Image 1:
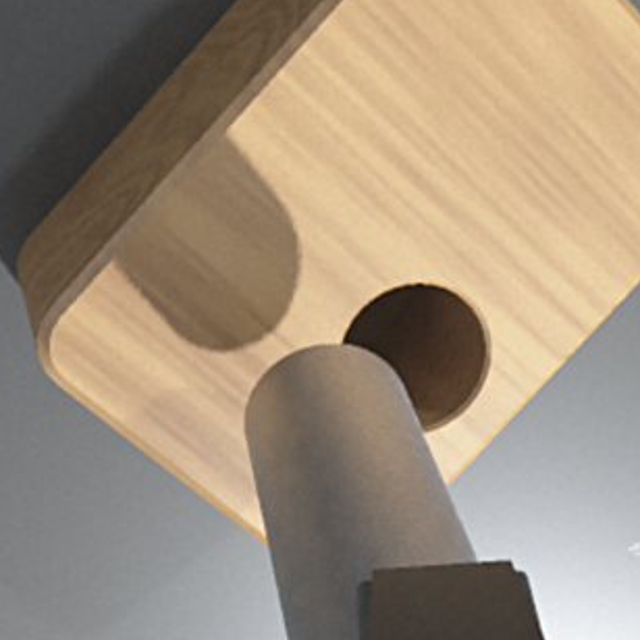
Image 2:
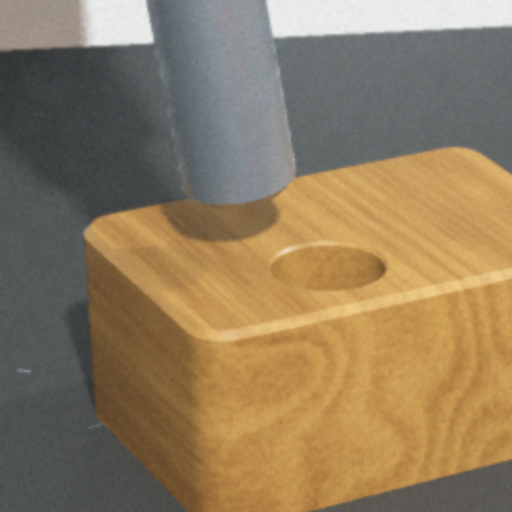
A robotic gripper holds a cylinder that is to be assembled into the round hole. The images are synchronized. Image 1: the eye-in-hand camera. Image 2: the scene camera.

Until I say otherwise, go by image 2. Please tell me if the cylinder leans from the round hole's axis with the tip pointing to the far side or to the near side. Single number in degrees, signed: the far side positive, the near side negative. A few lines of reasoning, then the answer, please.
If it were straight, the cylinder would be seen about 67° from end-on
It's seen about 64° from end-on
Its tail end leans 67 - 64 = 3° to the near side, so its tip points to the far side
Answer: 3

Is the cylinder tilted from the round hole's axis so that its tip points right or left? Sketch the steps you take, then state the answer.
Tip at (241,187)
30 mm back along its center line: (212,34)
If it were straight, that would be at (235,28)
The difference has a component of 23.0 px left
At about 5.74 px/mm, that's 23.0 / 5.74 = 4.0 mm
Its tail end leans asin(4.0 / 30) = 8° that way, so its tip points right
Answer: right

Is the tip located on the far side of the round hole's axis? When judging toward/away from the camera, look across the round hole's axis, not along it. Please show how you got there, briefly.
Image 2: tip at (241,187), round hole at (328,265)
Image 1: tip at (324,413), round hole at (414,359)
Let g be the gap along the axis, d the offset away from image 2's camera, and s the offset to the right in image 2
s ≈ -15.4 mm
In image 2 it looks 14.1 mm out along the axis: 0.91 g + 0.41 d + 0.01 s = 14.1
In image 1 it looks -2.9 mm out along the axis: 0.42 g - 0.84 d + 0.33 s = -2.9
Solving: g = 13.7 mm, d = 4.3 mm
Answer: yes
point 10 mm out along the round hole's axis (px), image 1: (437,382)
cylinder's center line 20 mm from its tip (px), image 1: (349,490)
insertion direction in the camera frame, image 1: [-0.25, -0.35, 0.90]
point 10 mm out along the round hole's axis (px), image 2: (327,214)
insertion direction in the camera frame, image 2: [-0.02, 0.86, 0.50]
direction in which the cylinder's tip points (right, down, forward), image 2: [0.10, 0.82, 0.56]
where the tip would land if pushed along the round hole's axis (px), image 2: (243,257)
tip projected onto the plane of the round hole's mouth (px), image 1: (299,378)
